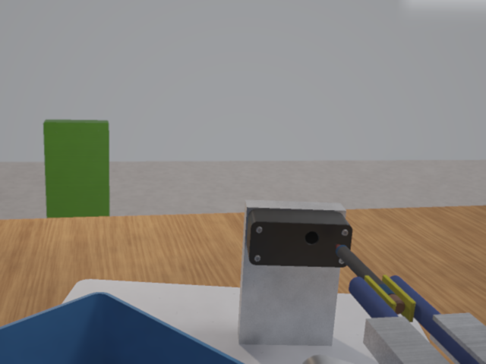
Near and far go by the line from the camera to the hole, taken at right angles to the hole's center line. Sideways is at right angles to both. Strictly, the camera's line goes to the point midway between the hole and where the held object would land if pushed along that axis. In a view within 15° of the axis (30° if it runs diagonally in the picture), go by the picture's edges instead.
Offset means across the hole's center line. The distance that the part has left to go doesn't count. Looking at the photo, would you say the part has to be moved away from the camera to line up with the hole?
No

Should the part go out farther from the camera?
No

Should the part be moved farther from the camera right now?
No

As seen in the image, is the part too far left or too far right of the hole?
Too far right

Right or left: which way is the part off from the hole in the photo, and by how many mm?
Right, 12 mm

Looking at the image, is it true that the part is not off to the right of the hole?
No

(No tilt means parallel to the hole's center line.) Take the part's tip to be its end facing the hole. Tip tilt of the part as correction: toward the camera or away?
As correction, the tip should be tilted 5° away from the camera.

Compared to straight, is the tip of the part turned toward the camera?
Yes

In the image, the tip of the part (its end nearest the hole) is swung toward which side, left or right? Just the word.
left
